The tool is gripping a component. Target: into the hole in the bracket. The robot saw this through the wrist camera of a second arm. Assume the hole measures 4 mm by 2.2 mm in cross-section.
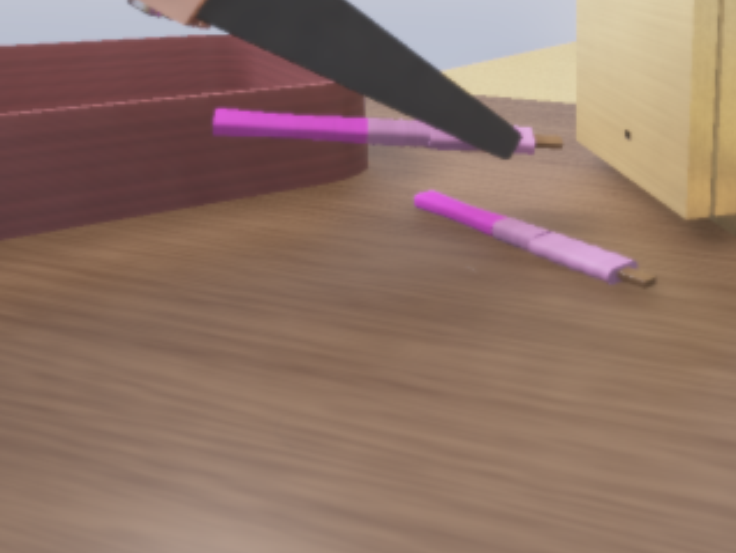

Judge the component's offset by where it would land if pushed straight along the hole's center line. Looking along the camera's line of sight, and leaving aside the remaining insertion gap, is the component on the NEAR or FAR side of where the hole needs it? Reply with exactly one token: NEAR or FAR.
NEAR
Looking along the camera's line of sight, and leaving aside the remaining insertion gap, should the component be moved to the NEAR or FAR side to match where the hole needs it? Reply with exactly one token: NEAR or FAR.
FAR
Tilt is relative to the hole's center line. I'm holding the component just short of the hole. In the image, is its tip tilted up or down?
Down
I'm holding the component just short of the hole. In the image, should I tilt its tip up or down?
Up
